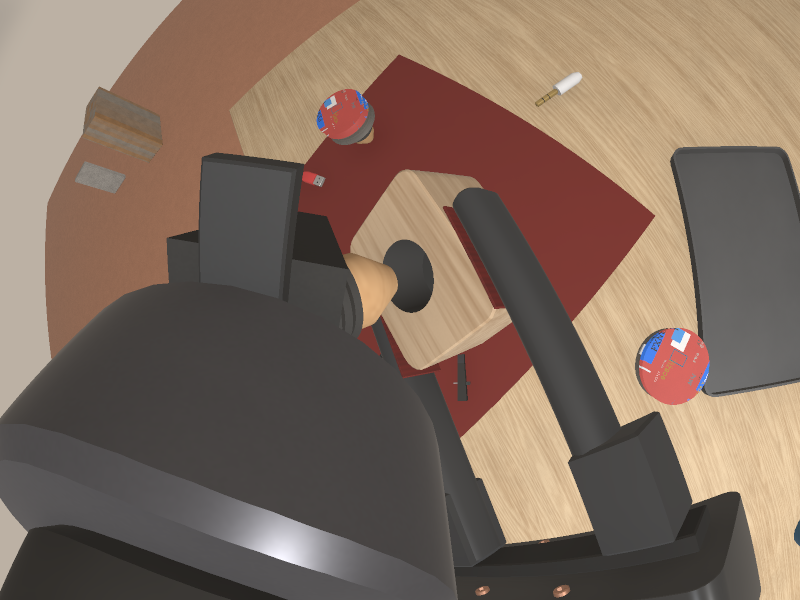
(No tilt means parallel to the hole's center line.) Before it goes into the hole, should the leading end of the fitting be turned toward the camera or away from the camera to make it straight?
away
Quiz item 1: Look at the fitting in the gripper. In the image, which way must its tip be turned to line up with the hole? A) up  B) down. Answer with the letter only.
B
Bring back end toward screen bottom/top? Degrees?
Toward screen top, 6°
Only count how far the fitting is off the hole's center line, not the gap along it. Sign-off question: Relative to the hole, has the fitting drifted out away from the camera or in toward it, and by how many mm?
Out away from the camera, 8.3 mm
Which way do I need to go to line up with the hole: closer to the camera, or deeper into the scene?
Closer to the camera.
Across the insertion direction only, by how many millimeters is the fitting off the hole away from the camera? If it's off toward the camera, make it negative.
+8.3 mm
